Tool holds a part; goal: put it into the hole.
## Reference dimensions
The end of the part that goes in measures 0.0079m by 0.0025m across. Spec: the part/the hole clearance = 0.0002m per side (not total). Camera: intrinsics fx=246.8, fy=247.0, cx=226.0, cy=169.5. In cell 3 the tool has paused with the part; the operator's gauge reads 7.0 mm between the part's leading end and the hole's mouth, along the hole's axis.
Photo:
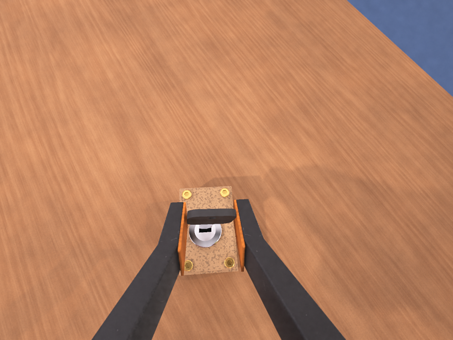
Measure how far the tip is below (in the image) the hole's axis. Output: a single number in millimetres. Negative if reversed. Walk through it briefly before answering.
Tip at (204, 226), hole at (205, 230)
Gap along the axis ≈ 7.0 mm
Pushed straight in, it lands at (205, 228)
Its miss has a component of 1.7 px toward the top of the picture
Scale that way ≈ 1.55 px/mm
Offset = 1.7 / 1.55 = 1.1 mm
=> -1.1

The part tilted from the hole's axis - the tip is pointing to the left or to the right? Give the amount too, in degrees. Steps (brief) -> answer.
Tip at (204, 226)
30 mm back along its center line: (210, 218)
If it were straight, that would be at (203, 218)
The difference has a component of 6.8 px to the right
At about 1.92 px/mm, that's 6.8 / 1.92 = 3.5 mm
Its top leans asin(3.5 / 30) = 7° that way, so its tip points to the left
=> Left, 7°
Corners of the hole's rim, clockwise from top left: (198, 228), (211, 227), (211, 231), (198, 232)
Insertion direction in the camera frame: [-0.05, 0.36, 0.93]
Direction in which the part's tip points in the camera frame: [-0.17, 0.36, 0.92]
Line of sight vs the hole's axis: 8°
